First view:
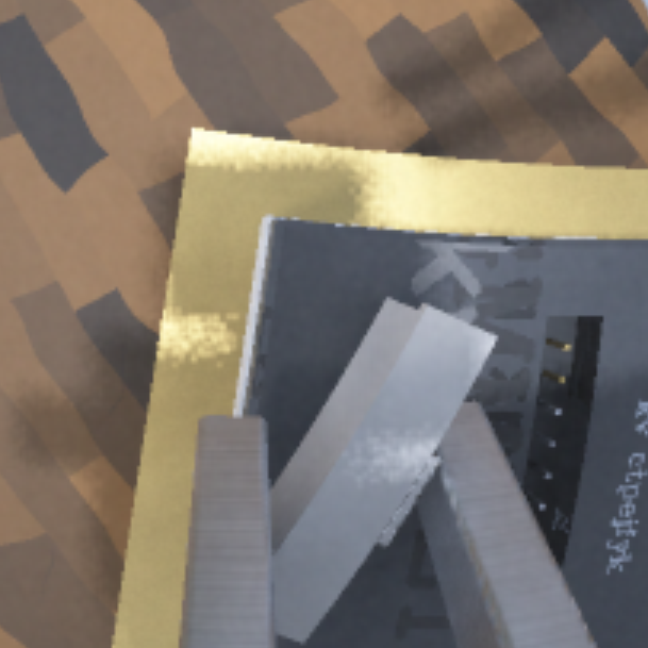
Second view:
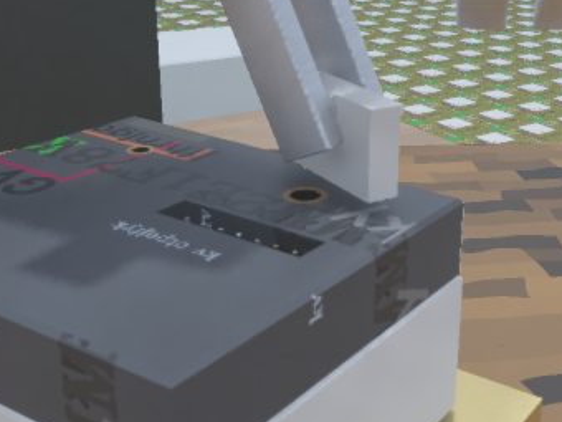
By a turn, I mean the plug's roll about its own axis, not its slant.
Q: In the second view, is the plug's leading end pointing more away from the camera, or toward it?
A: Away

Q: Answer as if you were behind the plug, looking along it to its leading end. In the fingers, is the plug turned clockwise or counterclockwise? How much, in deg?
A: 30 degrees clockwise

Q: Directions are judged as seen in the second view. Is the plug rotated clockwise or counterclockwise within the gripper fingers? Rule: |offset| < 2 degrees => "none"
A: Clockwise
